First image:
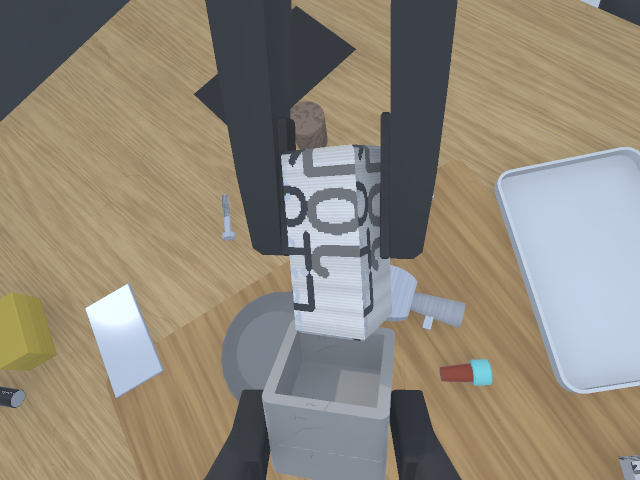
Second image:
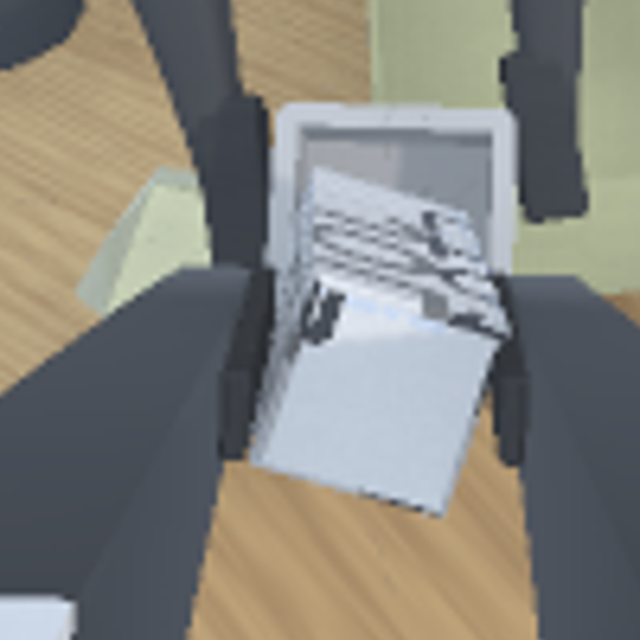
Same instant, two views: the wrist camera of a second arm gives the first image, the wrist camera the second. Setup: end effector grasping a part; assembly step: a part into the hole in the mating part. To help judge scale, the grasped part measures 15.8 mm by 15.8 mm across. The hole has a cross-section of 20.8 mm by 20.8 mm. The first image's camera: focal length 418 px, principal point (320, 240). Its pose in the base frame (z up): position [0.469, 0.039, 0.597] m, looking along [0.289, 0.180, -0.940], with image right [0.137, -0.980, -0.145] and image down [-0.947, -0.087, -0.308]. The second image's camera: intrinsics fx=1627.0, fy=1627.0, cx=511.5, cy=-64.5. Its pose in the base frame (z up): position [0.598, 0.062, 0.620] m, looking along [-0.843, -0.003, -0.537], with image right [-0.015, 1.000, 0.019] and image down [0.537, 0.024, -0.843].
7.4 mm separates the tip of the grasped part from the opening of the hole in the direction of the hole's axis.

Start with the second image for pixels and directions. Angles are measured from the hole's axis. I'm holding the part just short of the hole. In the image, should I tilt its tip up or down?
Down
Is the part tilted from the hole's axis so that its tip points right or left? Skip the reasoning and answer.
Left
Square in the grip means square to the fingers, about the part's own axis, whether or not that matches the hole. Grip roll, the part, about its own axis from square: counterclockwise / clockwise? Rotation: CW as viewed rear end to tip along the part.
Clockwise
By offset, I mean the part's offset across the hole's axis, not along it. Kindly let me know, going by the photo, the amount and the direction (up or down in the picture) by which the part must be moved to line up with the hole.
Up, 4.1 mm
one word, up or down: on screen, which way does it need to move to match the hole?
up
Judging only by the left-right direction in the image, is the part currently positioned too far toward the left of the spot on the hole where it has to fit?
Yes
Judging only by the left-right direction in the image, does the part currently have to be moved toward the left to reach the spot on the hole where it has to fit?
No
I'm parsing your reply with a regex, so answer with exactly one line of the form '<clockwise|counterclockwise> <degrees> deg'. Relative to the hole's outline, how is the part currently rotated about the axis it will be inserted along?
clockwise 16 deg
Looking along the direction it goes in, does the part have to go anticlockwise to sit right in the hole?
Yes
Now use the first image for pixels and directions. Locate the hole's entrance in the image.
(333, 361)
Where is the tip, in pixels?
(345, 324)
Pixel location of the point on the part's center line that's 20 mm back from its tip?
(339, 234)
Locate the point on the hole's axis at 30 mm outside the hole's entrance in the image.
(329, 244)
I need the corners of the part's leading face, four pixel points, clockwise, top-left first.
(301, 332), (331, 311), (388, 317), (363, 341)
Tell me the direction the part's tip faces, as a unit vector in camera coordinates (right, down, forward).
[0.07, 0.98, 0.16]
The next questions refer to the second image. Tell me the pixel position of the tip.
(364, 261)
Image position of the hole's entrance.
(391, 227)
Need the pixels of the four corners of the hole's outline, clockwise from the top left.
(298, 125), (493, 131), (487, 332), (285, 326)
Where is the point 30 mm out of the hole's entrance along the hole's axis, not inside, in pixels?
(377, 197)
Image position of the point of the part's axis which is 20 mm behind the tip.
(372, 326)
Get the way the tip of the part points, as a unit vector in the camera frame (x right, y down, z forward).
[-0.12, -0.08, 0.99]
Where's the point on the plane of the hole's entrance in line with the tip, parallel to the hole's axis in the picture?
(368, 266)
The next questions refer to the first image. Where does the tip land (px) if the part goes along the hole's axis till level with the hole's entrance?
(346, 349)
